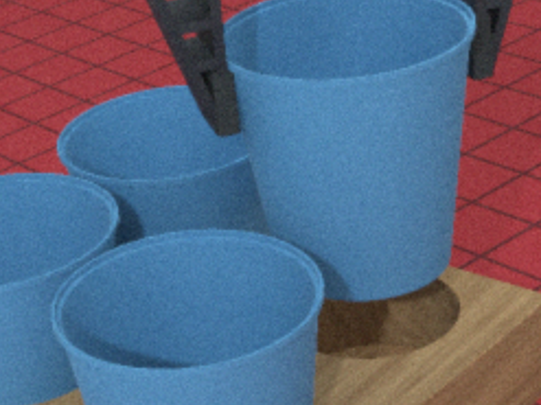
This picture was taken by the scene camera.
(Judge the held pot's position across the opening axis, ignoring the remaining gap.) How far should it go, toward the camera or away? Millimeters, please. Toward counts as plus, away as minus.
-2.7 mm

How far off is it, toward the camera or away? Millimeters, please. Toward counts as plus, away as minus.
+2.7 mm
